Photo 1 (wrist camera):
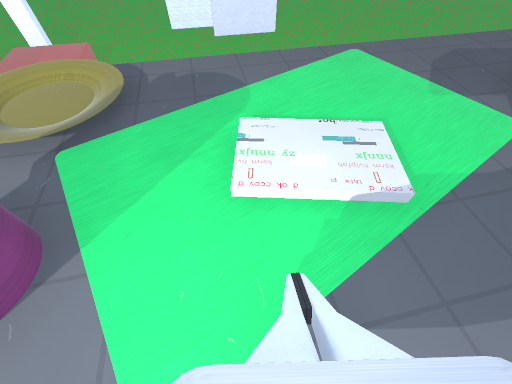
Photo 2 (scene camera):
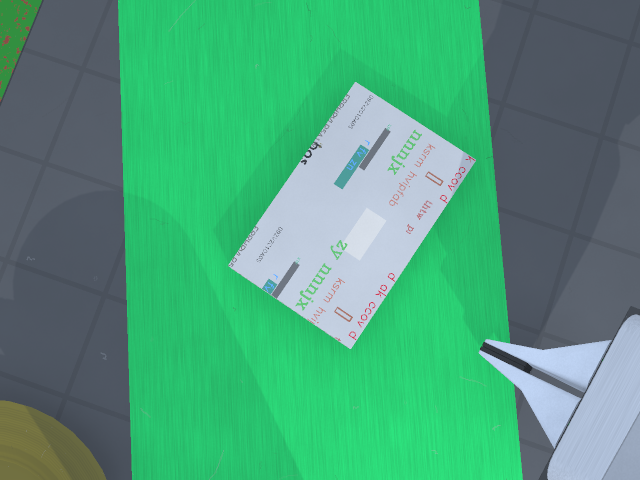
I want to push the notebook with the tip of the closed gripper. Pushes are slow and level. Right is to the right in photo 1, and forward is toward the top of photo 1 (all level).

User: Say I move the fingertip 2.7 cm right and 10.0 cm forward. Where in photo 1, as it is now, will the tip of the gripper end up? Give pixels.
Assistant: (315, 154)

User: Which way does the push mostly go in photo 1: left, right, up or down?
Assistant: up

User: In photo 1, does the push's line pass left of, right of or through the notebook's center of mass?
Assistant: Through it

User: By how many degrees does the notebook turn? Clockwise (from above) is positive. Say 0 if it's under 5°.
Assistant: 0
